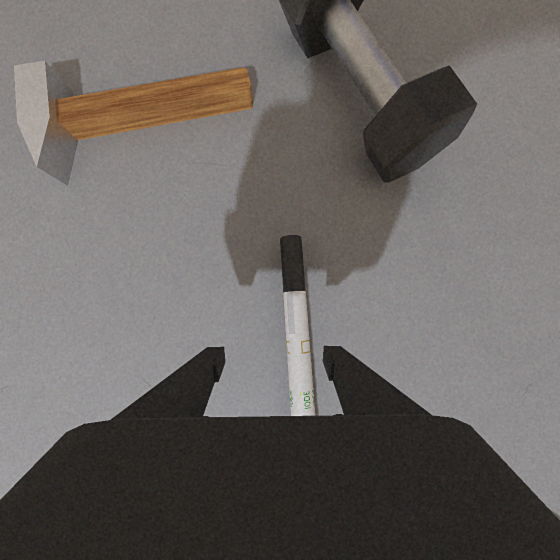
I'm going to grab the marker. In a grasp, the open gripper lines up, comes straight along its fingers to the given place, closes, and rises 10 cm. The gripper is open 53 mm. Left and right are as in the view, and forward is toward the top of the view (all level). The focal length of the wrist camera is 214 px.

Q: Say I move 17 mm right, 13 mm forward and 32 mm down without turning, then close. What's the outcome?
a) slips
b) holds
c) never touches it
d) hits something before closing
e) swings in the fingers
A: b
